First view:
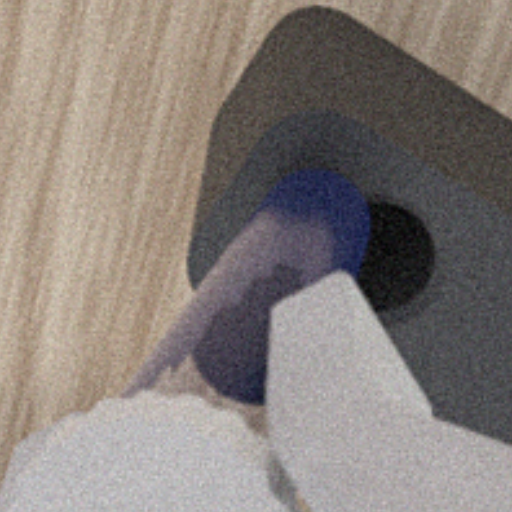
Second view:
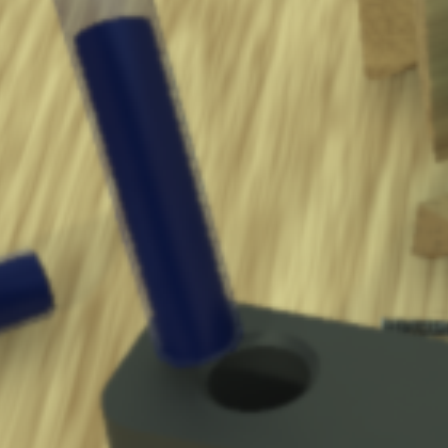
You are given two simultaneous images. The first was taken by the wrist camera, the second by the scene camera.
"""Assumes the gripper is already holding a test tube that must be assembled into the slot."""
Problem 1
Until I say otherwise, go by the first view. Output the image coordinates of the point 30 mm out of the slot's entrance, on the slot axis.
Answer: (382, 363)
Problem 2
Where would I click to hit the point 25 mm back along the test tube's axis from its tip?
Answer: (297, 259)
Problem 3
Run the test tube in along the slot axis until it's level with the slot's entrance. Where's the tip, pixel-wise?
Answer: (315, 217)
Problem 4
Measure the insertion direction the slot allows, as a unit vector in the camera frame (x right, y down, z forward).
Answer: [0.02, -0.45, 0.89]
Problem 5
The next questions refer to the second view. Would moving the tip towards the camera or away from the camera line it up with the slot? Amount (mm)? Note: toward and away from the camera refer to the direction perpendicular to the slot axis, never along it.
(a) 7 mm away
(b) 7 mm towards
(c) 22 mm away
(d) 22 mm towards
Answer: b
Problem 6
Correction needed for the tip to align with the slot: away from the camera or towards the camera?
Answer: towards
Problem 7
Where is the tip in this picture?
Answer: (201, 346)
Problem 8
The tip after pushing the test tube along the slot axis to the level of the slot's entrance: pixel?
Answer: (202, 354)
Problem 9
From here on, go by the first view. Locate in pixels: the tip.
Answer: (315, 222)
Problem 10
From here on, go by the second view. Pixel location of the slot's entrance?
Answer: (257, 371)
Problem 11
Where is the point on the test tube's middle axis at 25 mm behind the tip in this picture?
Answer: (167, 227)
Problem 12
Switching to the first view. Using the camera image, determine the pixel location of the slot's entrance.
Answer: (374, 263)
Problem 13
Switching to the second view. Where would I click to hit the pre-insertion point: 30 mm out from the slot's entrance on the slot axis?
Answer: (241, 242)
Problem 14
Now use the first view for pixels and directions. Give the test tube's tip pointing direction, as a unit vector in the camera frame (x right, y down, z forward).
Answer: [0.11, -0.24, 0.96]
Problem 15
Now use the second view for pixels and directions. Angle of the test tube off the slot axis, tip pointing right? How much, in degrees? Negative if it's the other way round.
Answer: 6.6
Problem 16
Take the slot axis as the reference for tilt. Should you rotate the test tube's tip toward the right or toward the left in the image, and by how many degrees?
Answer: Toward the left, 6.6°
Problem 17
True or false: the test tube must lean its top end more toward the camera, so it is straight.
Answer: True
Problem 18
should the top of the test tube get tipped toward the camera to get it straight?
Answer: yes
